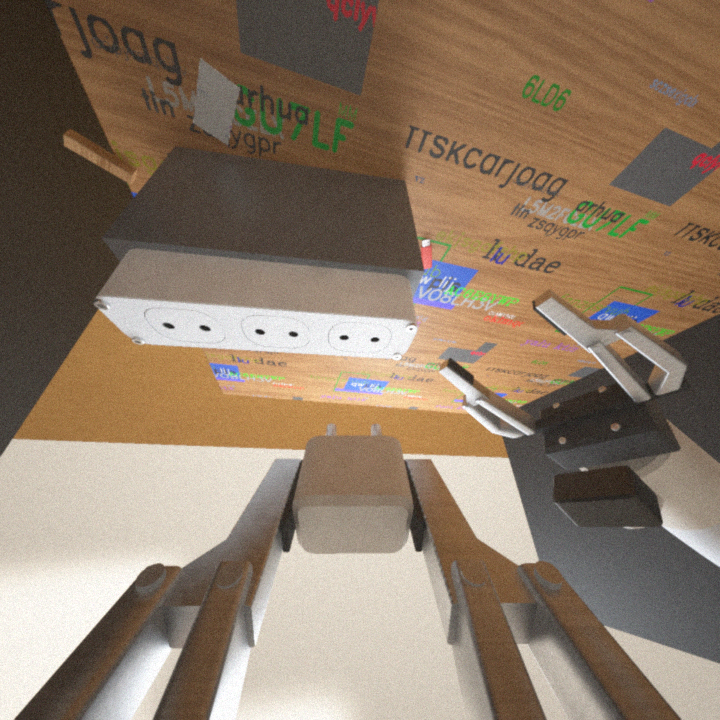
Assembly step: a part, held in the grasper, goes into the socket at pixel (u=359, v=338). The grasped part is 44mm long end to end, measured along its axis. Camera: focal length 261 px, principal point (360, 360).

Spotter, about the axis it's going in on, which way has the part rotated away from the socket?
Counterclockwise
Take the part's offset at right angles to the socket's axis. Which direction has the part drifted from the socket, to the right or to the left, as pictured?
It has drifted to the left.
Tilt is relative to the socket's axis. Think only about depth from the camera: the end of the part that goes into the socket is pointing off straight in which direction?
Away from the camera
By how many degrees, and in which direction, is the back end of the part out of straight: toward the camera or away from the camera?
32°, toward the camera
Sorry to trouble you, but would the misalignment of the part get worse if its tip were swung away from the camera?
Yes
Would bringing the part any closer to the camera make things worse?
Yes
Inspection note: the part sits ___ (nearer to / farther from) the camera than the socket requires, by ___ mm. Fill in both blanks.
Nearer to, 18 mm
